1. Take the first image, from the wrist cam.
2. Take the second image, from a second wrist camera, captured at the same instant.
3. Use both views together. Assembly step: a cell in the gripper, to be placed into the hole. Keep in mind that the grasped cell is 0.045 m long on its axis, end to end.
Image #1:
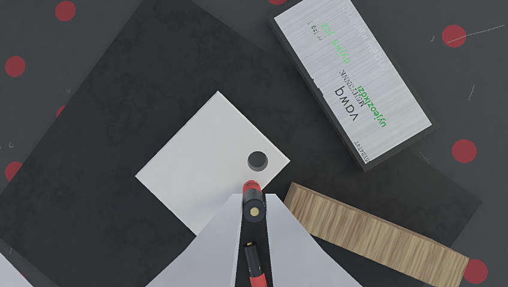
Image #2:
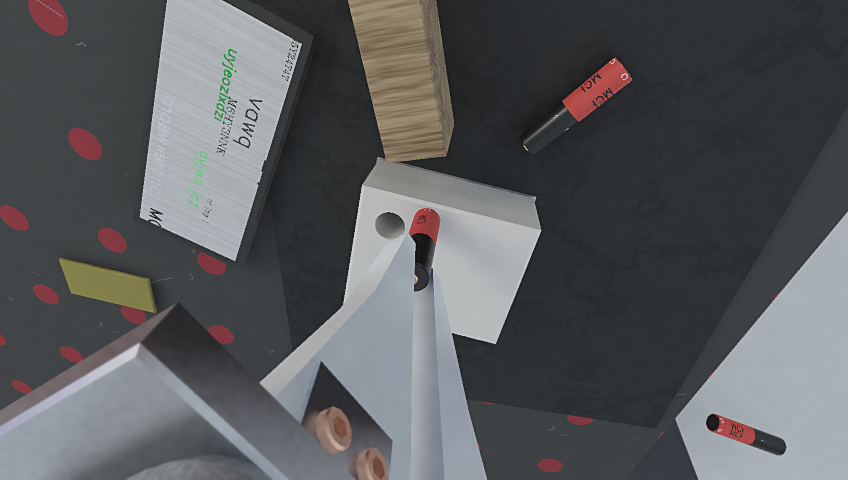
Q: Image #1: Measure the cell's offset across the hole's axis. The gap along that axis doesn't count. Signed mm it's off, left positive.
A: 4 mm
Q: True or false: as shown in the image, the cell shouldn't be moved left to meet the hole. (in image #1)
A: True
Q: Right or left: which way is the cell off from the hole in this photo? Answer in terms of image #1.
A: It's off to the left.
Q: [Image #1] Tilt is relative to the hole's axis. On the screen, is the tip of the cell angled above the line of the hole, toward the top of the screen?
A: Yes
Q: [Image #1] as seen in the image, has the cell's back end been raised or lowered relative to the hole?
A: it's been lowered.
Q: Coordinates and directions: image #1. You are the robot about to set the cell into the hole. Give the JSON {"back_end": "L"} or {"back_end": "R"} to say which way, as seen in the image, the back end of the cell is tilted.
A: {"back_end": "R"}
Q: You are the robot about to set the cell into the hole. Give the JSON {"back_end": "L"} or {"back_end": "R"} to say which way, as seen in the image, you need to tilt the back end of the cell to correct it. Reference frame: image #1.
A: {"back_end": "L"}
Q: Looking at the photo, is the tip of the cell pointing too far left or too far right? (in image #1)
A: It's pointing too far left.
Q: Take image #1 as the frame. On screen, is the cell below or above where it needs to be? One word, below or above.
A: below
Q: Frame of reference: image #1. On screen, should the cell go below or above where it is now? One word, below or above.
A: above
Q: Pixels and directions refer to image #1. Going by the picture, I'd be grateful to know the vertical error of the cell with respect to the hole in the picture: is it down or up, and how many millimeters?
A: Down, 16 mm
